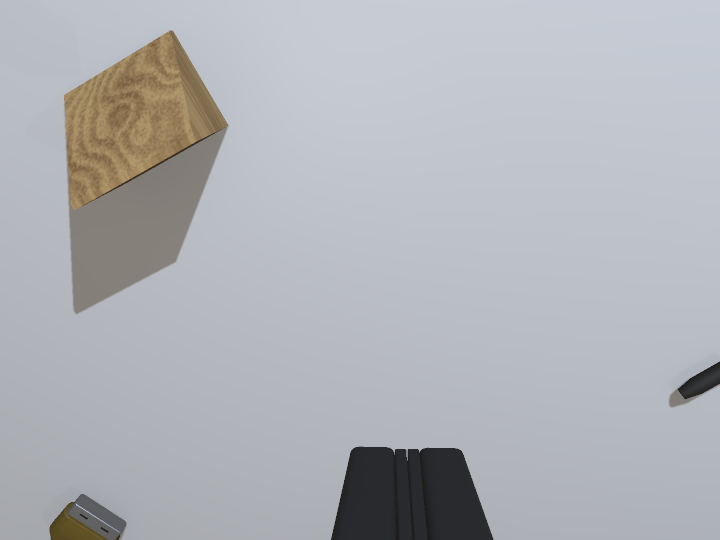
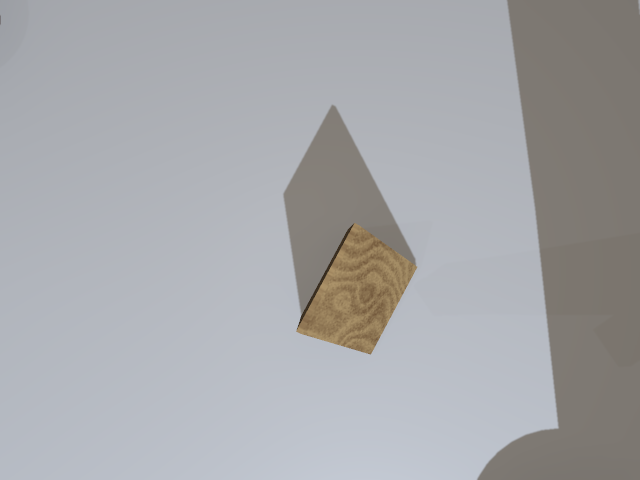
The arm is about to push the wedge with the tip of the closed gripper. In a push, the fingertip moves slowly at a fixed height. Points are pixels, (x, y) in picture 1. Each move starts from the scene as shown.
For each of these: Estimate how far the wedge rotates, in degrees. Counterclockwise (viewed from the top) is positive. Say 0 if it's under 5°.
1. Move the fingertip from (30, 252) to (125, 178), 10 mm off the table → 16
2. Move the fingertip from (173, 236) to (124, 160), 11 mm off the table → -30
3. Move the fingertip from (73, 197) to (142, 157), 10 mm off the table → 23
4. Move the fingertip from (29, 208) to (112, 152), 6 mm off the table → 0
